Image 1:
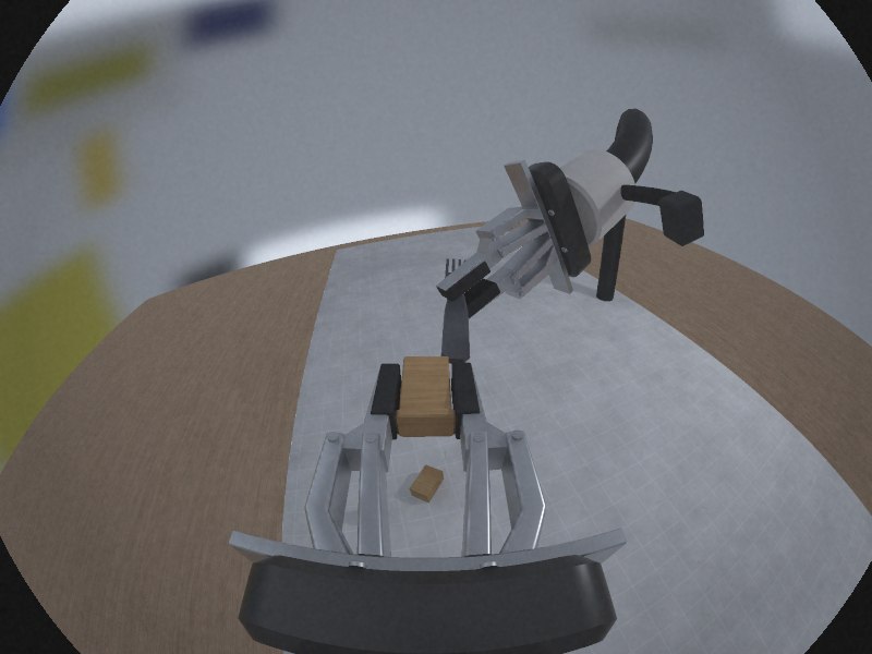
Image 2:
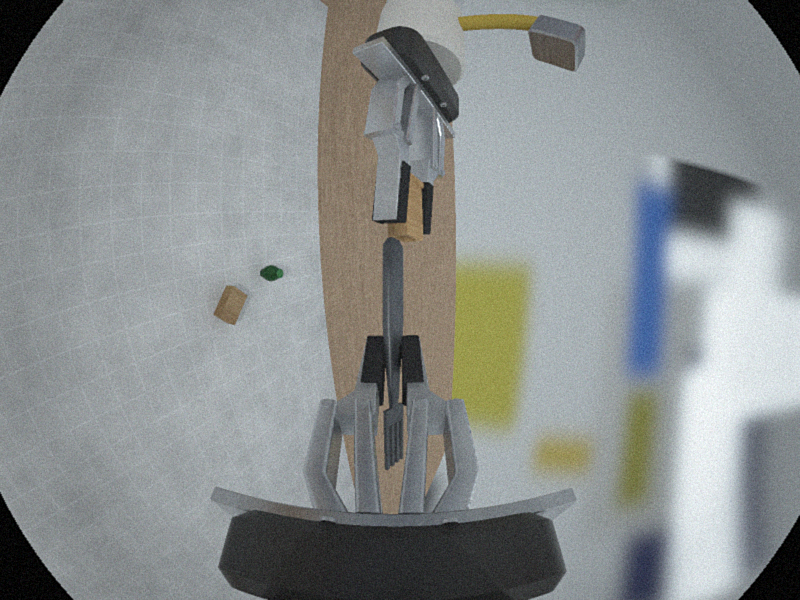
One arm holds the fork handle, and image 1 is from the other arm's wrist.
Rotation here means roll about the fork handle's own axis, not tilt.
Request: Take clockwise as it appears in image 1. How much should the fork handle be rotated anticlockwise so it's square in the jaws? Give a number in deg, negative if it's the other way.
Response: 30
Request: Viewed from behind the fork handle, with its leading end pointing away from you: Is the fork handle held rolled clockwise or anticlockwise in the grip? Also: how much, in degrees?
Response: 30° anticlockwise
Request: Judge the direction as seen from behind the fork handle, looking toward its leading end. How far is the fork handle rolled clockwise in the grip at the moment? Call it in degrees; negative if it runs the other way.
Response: -30
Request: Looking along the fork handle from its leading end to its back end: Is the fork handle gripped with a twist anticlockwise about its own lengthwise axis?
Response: No
